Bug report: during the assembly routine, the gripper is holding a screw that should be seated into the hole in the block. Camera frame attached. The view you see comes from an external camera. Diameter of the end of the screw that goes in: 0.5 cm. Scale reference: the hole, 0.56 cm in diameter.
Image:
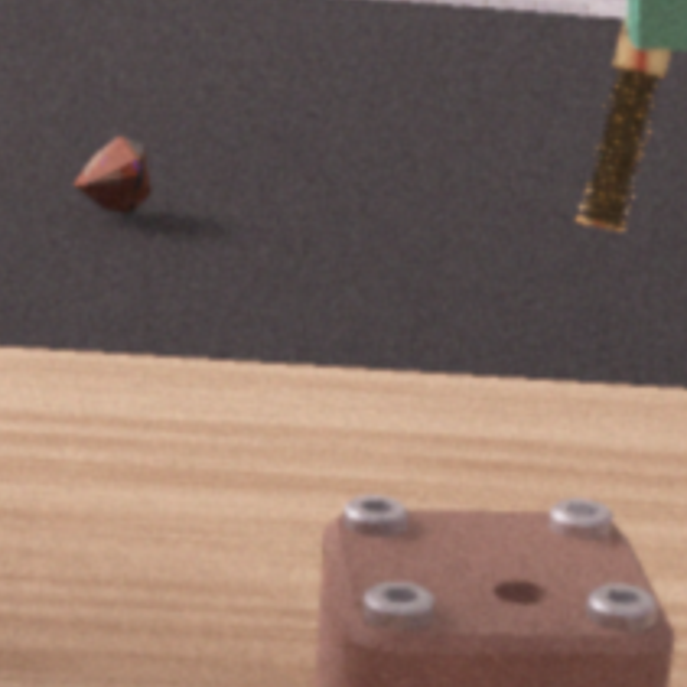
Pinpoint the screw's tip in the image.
(601, 226)
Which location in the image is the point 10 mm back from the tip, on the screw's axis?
(627, 120)
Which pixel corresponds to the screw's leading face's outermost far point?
(600, 224)
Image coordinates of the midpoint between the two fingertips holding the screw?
(639, 16)
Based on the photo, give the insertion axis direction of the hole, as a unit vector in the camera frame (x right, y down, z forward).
[-0.07, 0.91, 0.41]
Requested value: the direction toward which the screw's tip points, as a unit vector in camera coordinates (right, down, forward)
[-0.22, 0.95, 0.21]
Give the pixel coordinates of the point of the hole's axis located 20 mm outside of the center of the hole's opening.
(539, 406)
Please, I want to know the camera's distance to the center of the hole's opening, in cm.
22.4 cm
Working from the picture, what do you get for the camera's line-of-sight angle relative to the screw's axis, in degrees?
87
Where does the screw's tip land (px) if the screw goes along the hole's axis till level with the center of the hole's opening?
(562, 592)
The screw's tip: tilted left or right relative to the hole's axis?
Left
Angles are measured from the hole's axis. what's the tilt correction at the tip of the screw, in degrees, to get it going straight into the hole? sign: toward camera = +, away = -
-13°
